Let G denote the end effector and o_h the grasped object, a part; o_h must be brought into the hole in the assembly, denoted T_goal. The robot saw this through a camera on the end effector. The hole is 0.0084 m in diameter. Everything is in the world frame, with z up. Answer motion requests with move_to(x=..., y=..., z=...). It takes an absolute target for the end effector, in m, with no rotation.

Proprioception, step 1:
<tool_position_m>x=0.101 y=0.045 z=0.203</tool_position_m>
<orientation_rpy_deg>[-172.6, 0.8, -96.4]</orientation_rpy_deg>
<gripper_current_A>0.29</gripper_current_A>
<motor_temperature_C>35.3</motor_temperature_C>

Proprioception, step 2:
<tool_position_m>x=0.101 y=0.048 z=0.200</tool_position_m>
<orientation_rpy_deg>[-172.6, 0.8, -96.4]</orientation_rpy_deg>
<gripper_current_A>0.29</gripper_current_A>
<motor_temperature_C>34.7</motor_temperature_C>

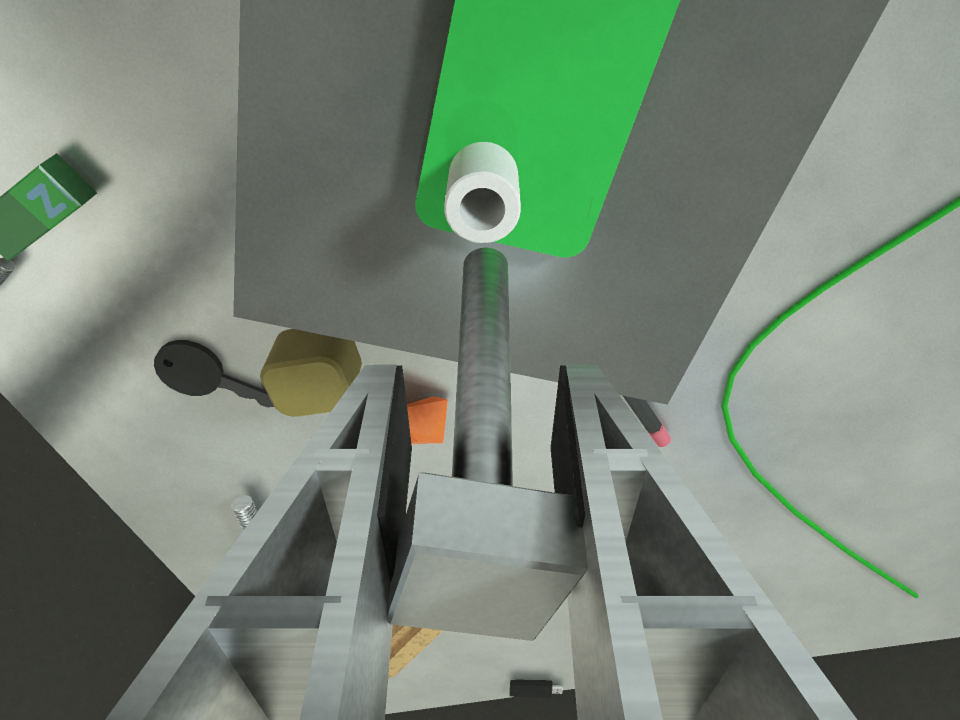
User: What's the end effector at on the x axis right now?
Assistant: 0.101 m

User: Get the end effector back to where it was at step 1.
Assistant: move_to(x=0.101, y=0.045, z=0.203)

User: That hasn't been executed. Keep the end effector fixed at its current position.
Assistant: move_to(x=0.101, y=0.048, z=0.200)
